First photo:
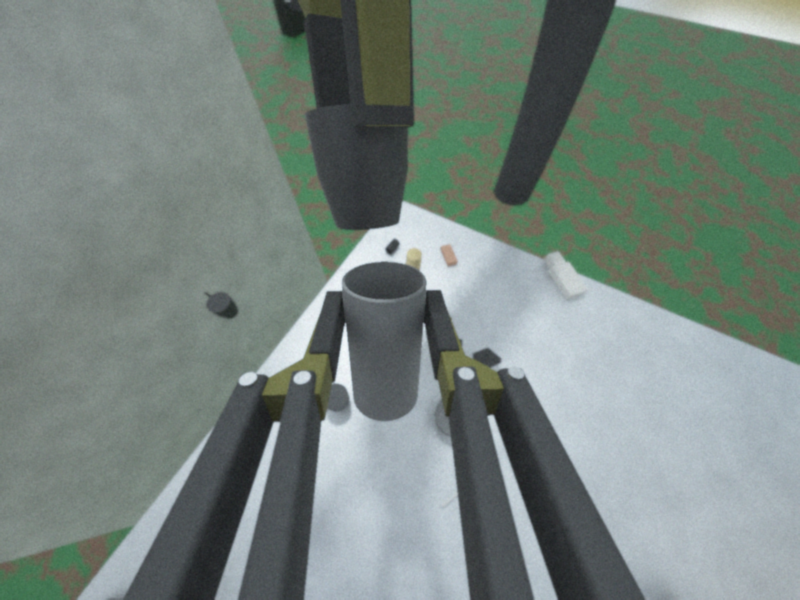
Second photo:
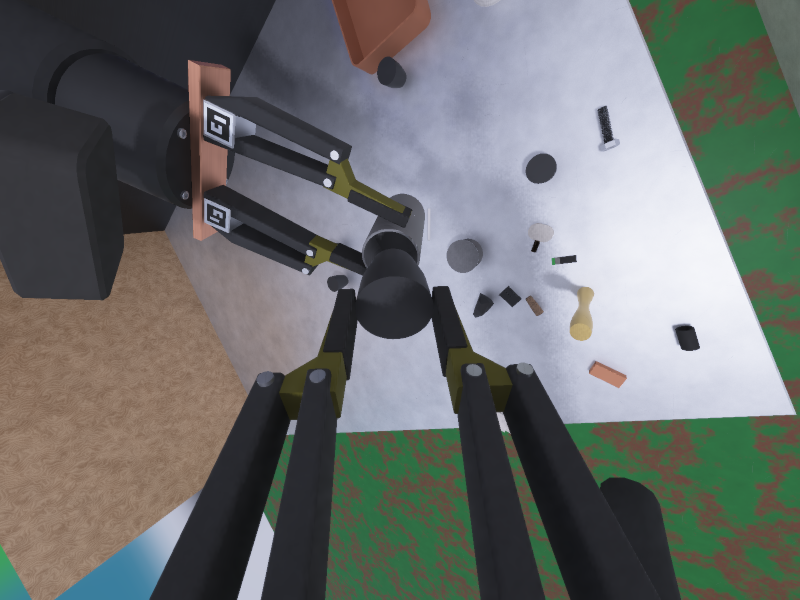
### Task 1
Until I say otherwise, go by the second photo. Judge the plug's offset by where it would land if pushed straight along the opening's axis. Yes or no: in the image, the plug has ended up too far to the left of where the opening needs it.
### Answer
No

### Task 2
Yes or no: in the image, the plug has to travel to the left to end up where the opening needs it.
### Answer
Yes

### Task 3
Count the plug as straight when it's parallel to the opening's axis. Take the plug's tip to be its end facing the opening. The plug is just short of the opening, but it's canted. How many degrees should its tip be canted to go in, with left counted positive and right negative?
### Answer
-8°

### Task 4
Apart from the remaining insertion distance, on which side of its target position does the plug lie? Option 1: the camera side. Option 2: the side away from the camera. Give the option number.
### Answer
1

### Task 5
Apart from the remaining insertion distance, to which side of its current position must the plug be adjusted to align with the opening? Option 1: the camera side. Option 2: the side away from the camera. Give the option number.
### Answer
2

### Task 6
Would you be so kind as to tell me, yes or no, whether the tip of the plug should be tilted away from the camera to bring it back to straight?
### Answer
No

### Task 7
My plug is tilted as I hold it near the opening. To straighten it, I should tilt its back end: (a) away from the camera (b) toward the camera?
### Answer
a
